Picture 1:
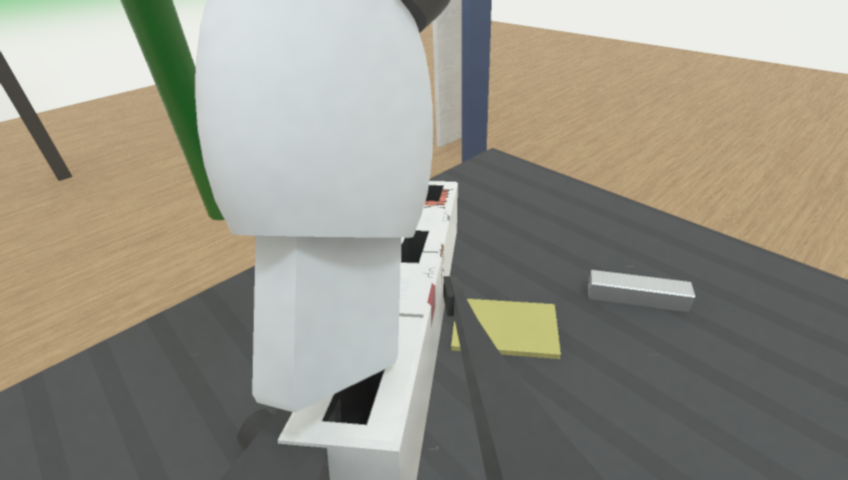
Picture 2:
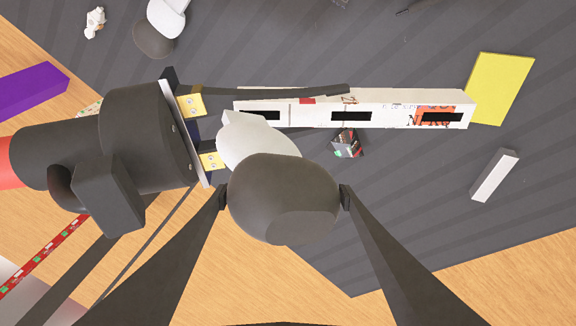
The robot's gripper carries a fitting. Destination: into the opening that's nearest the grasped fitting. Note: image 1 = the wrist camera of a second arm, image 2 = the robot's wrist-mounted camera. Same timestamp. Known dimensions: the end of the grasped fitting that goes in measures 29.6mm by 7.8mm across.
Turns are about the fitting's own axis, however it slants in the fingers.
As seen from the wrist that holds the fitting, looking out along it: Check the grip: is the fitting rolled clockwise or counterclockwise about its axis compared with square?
clockwise
